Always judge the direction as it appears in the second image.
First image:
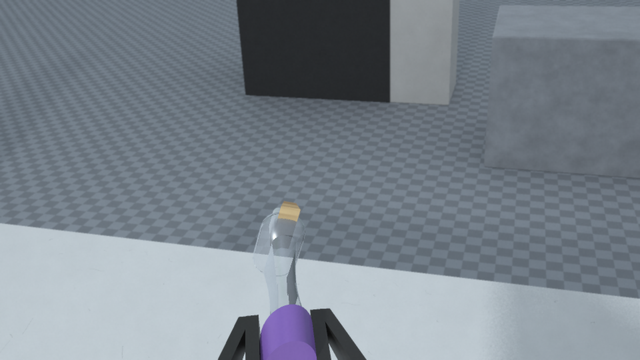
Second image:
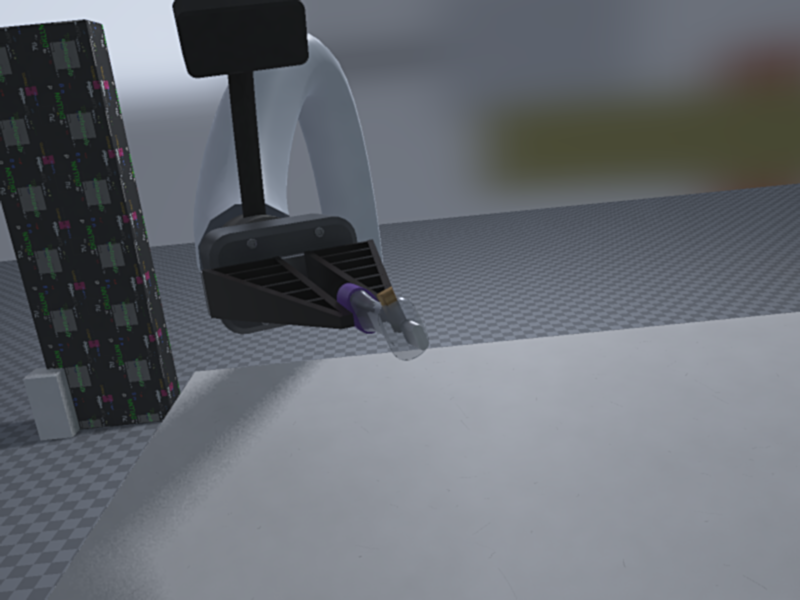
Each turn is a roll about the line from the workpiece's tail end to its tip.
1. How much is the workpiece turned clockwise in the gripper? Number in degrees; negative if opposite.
-17
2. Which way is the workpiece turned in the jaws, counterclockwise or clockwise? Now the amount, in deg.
Counterclockwise, 17 degrees
